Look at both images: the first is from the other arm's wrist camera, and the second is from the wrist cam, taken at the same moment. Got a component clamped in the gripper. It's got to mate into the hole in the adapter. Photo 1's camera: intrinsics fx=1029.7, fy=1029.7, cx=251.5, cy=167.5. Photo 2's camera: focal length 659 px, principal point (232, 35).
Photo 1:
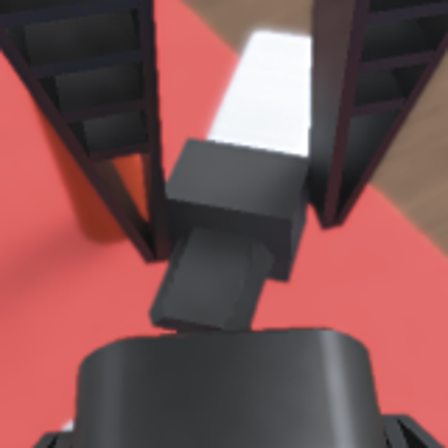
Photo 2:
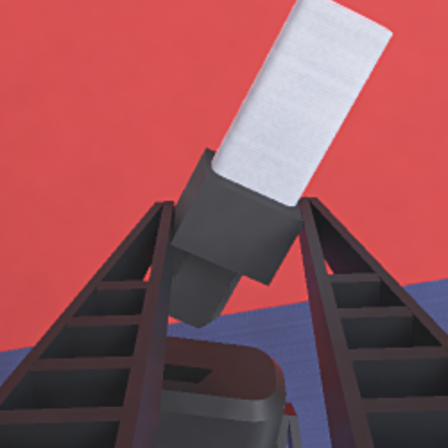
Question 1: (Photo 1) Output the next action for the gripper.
Tilt the component's tail end 18 degrees to the left and 3 degrees nearer to the camera, pivoting on its tip. Shift the component 5.7 mm nearer to the camera. Then slide it straight in.
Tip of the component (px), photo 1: (192, 329)
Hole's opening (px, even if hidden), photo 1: (192, 353)
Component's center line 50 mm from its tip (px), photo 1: (274, 107)
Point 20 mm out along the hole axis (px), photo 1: (188, 235)
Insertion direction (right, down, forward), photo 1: [0.07, 0.70, -0.71]
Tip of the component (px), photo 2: (180, 316)
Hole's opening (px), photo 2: (172, 372)
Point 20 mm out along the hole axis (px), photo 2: (187, 283)
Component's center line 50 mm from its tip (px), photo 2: (300, 97)
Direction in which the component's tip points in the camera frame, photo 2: [-0.45, 0.87, 0.19]
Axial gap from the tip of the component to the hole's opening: 8.0 mm
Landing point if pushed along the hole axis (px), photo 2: (175, 350)
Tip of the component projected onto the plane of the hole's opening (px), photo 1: (194, 379)
